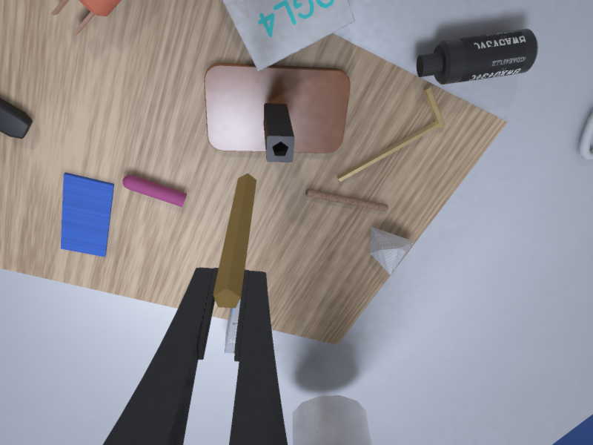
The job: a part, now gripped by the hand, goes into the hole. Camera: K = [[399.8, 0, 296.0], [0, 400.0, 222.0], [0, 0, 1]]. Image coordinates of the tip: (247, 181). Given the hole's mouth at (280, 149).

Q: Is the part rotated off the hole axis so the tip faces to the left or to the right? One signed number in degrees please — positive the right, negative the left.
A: +4

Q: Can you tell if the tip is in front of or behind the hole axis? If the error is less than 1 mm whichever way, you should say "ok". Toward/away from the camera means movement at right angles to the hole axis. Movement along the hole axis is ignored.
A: in front

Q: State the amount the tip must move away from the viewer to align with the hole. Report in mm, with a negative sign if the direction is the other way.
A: +4

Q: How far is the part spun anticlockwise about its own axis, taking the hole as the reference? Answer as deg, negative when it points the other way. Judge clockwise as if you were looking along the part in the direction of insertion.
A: -2

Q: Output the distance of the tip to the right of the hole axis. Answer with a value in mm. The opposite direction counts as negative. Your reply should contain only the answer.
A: -18

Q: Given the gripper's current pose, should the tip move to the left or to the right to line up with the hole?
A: right

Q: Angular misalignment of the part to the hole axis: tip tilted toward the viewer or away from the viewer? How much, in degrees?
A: away, 1°
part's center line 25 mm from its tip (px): (242, 210)
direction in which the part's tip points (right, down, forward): [-0.02, -0.56, 0.83]
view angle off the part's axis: 29°
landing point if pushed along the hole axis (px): (247, 145)
